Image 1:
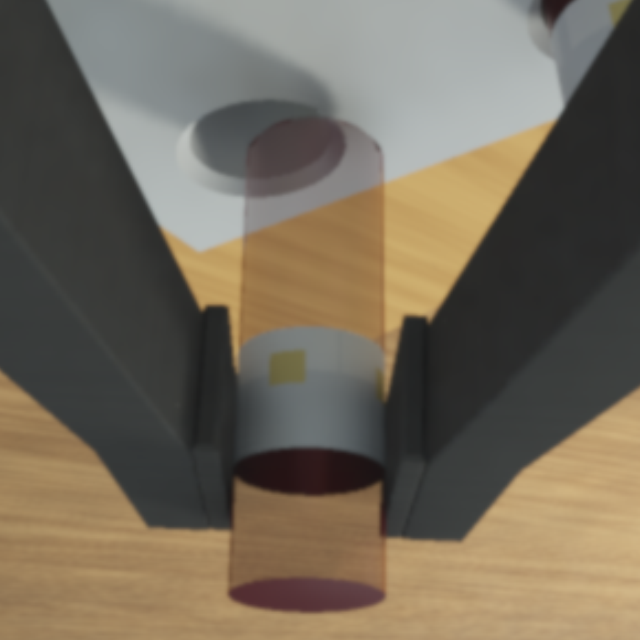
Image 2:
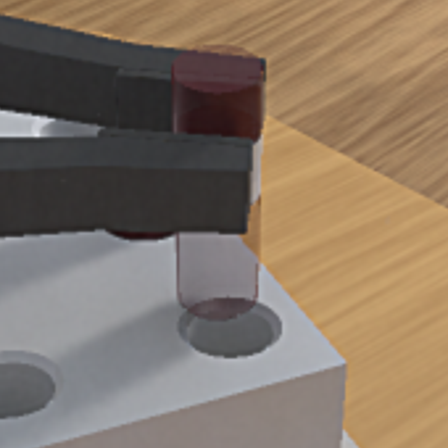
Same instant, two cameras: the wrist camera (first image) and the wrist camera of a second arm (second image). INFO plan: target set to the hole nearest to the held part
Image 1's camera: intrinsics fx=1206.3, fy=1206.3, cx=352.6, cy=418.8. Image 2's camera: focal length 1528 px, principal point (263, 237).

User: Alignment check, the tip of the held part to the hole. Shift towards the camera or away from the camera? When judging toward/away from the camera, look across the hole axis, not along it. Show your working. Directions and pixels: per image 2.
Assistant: Image 2: tip at (217, 296), hole at (230, 326)
Image 1: tip at (315, 152), hole at (261, 151)
Let g be the gap along the axis, d the offset away from image 2's camera, and s the offset to the right in image 2
s ≈ -2.5 mm
In image 2 it looks 5.9 mm out along the axis: 0.81 g + 0.58 d = 5.9
In image 1 it looks 6.2 mm across the axis (right is positive): 1.0 d + 0.07 s = 6.2
Solving: g = 2.7 mm, d = 6.4 mm
=> Towards
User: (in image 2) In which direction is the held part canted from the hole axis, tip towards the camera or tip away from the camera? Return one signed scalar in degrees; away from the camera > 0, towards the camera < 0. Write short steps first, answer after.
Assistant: If it were straight, the held part would be seen about 56° from end-on
It's seen about 49° from end-on
Its tail end leans 56 - 49 = 7° towards the camera, so its tip points away from the camera
=> 7
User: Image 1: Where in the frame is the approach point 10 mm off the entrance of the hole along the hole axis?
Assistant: (268, 224)
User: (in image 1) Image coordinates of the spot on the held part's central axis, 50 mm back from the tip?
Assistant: (307, 574)
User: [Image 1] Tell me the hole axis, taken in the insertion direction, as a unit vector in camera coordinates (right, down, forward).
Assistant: [-0.10, -0.93, 0.36]
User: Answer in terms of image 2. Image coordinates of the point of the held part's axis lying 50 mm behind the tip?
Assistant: (217, 79)
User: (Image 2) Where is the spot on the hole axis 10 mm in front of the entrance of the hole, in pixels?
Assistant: (230, 283)
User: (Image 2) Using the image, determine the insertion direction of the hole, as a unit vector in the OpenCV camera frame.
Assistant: [-0.02, 0.85, 0.53]
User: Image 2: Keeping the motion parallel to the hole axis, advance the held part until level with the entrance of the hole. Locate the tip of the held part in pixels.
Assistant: (217, 307)
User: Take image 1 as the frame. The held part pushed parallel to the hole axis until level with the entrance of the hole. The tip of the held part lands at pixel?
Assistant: (313, 133)
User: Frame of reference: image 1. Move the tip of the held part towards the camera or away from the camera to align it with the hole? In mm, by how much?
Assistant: Away, 2.8 mm
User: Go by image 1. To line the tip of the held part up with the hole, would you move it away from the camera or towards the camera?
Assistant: Away
